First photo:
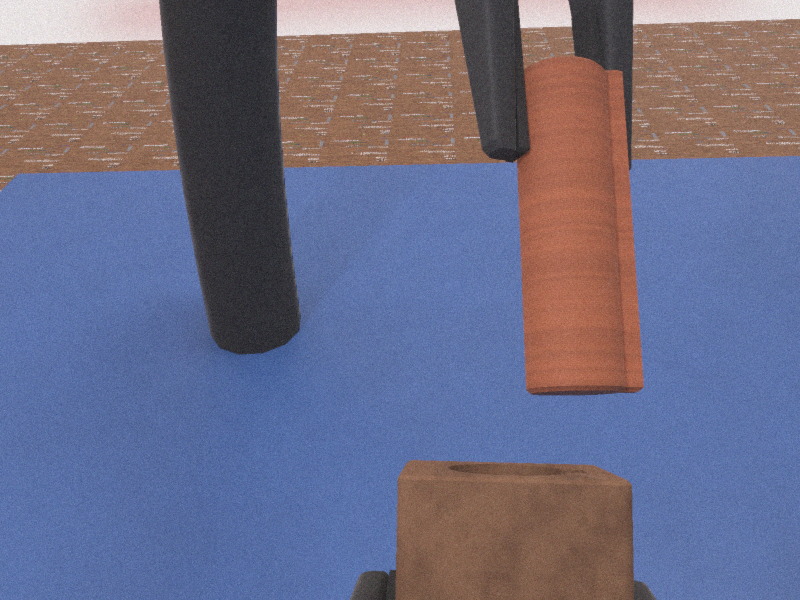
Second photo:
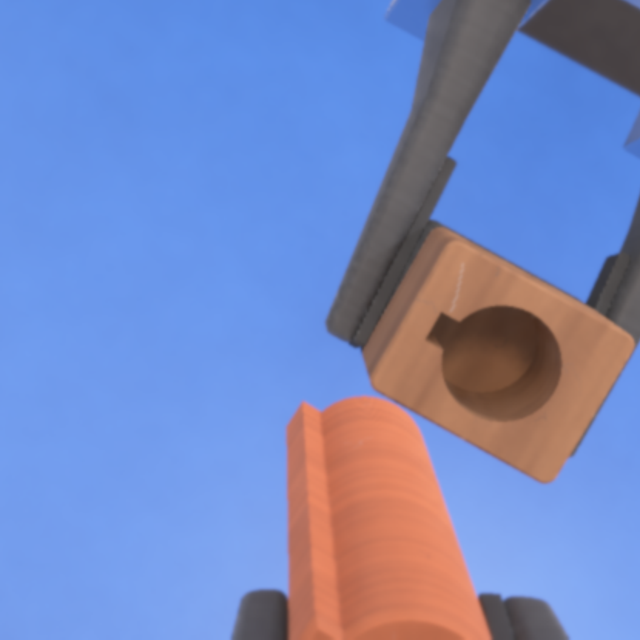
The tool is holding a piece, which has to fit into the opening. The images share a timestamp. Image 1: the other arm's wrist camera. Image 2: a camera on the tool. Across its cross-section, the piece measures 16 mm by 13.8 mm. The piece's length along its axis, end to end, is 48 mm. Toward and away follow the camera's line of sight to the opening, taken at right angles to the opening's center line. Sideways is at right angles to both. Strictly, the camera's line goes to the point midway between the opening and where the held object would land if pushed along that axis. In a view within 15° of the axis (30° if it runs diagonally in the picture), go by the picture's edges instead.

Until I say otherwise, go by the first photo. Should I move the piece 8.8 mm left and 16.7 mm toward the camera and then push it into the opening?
No. Swing the piece's back end 2 degrees right and 3 degrees toward the camera, pivoting on its tip. Roll it 2 degrees counterclockwise, as seen from its back end. Then make that move, and slide it straight in.
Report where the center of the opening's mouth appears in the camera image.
[506, 469]
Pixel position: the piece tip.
[575, 393]
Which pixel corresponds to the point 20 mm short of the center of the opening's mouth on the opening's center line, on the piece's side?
[507, 304]
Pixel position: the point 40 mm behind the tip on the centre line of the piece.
[561, 126]
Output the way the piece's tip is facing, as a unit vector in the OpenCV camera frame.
[0.01, 0.98, -0.18]
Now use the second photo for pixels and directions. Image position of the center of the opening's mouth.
[501, 363]
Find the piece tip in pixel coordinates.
[363, 452]
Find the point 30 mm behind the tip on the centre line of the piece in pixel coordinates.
[387, 580]
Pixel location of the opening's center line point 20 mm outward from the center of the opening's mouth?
[538, 409]
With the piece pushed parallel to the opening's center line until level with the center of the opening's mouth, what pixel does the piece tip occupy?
[357, 428]
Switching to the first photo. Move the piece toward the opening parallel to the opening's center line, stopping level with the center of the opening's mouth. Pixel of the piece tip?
[576, 461]
